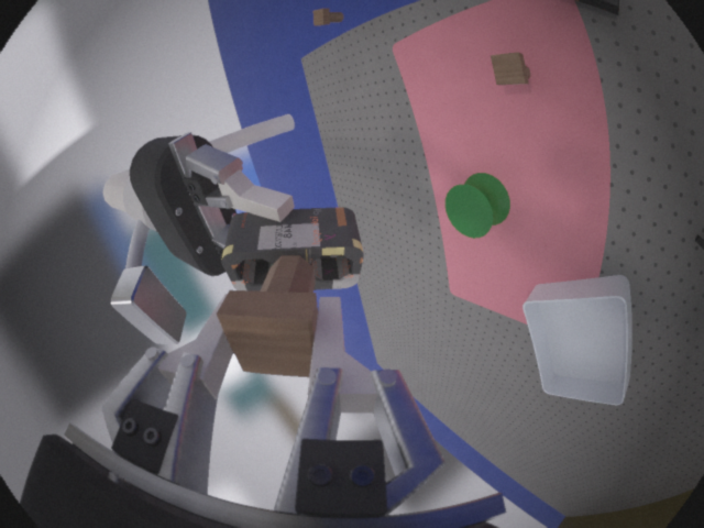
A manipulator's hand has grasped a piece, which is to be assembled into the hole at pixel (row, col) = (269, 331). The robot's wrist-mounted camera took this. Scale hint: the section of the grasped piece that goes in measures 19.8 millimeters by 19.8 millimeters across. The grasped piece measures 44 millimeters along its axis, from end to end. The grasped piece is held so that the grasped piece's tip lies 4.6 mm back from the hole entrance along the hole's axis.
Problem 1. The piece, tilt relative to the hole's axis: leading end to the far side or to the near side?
far side
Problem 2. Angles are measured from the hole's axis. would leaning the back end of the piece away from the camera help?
yes
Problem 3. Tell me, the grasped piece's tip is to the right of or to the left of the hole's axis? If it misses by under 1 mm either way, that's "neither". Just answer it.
left
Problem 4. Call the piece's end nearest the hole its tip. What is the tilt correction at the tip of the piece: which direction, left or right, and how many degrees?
Left, 9°
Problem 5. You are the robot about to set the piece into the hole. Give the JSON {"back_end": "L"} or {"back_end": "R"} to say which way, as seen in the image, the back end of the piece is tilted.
{"back_end": "L"}
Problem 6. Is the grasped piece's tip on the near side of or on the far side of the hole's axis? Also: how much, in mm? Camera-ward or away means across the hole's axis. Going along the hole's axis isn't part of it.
4.1 mm to the near side
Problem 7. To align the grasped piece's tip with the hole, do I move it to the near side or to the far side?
far side
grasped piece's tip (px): [293, 274]
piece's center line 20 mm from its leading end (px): [284, 303]
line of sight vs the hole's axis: 54 degrees
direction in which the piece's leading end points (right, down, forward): [-0.01, -0.54, 0.84]
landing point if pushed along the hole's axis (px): [293, 266]
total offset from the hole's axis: 18.6 mm
